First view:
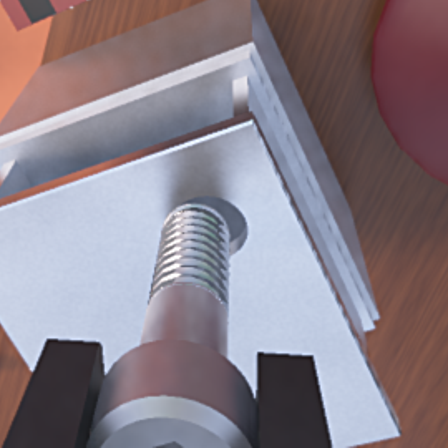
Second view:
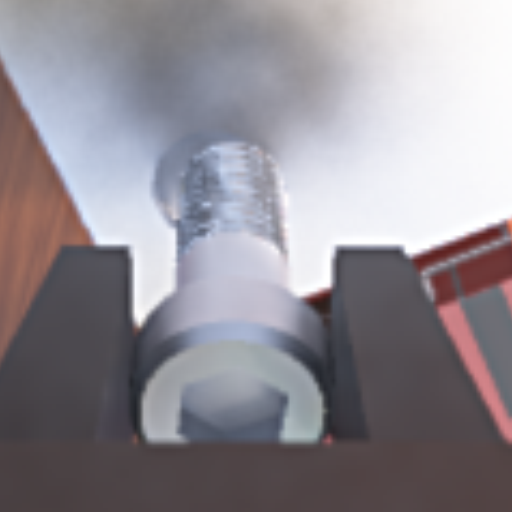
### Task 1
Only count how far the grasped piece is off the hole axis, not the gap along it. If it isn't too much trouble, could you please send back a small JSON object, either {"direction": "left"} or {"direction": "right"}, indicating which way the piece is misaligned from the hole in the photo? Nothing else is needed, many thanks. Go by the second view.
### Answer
{"direction": "right"}

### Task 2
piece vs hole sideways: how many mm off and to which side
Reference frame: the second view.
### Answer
2.2 mm, right

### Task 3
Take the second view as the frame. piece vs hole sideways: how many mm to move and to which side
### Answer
2.2 mm, left

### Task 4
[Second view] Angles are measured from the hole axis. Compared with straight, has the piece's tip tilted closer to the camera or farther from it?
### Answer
Closer to the camera.
